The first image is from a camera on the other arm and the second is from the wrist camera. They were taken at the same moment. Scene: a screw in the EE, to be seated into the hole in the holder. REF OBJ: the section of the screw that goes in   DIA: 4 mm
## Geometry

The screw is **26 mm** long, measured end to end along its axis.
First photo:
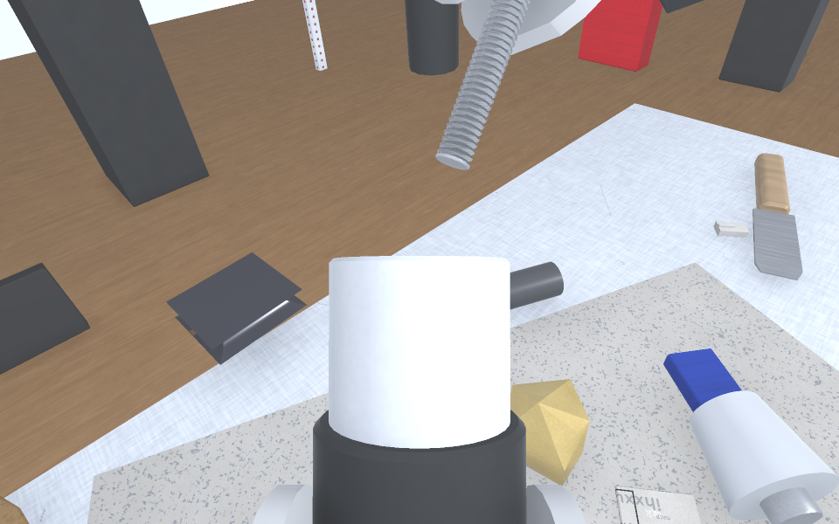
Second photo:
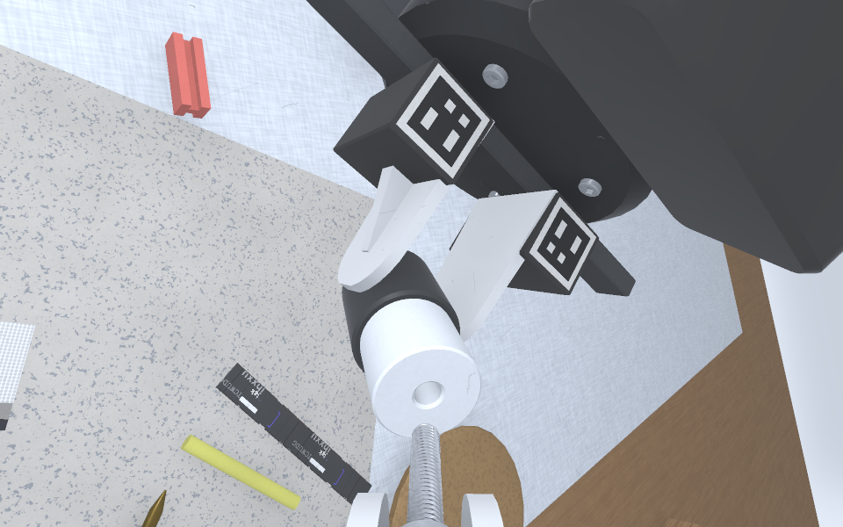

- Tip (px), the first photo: x=451, y=163
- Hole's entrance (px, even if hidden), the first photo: x=419, y=259
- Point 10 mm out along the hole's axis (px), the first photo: x=419, y=164
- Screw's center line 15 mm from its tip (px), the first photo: x=499, y=32
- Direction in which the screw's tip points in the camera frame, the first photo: [-0.34, 0.94, -0.01]
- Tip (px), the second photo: x=425, y=435
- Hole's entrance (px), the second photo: x=428, y=395
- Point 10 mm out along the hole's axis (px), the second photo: x=445, y=440
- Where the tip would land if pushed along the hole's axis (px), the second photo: x=410, y=389
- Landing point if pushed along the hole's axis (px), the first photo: x=452, y=259
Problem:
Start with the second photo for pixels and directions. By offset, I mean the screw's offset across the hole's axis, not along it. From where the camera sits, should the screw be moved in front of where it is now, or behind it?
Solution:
behind
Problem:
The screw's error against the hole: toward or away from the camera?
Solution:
Toward
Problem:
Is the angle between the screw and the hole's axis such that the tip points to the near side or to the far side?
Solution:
Far side
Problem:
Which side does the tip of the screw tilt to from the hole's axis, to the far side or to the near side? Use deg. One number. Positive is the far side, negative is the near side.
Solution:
18
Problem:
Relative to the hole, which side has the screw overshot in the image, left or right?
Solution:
Left
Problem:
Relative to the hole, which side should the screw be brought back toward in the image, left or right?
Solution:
Right
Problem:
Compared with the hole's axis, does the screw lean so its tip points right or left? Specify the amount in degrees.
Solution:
Right, 9°
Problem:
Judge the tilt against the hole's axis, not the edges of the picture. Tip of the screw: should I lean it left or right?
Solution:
Left.
